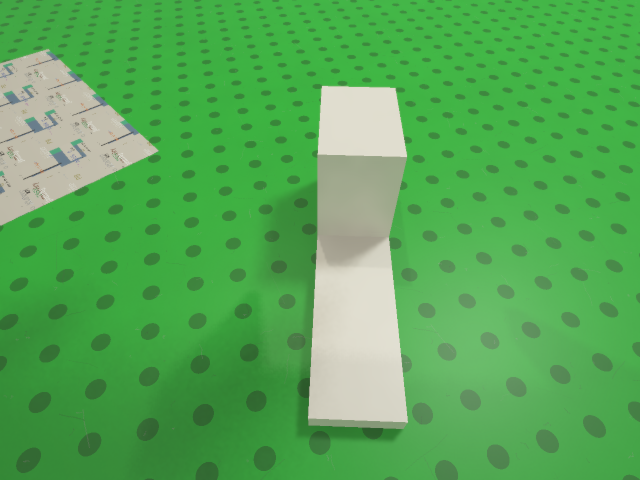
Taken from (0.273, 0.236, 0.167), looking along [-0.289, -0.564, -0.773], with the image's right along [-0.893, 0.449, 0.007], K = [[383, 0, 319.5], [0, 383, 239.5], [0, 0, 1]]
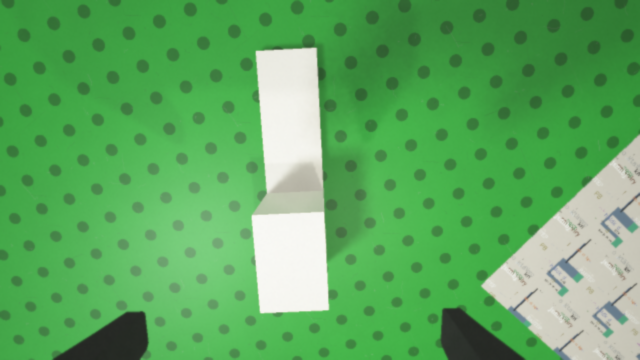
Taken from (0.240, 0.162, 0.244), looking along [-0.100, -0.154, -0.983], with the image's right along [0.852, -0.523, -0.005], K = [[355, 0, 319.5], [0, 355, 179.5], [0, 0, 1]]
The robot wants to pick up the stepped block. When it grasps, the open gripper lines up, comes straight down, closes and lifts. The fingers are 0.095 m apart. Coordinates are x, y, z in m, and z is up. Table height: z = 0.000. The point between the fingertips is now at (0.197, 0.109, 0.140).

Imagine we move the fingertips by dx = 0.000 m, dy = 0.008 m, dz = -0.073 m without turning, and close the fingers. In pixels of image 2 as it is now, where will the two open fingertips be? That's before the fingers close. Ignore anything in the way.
(206, 232) and (388, 230)

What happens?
The fingers miss it, and close on air.

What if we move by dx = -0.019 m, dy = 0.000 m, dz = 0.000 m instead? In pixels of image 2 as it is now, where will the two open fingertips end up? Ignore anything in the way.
(101, 354) and (390, 351)

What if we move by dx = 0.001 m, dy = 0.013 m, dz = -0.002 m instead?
(129, 292) and (423, 289)
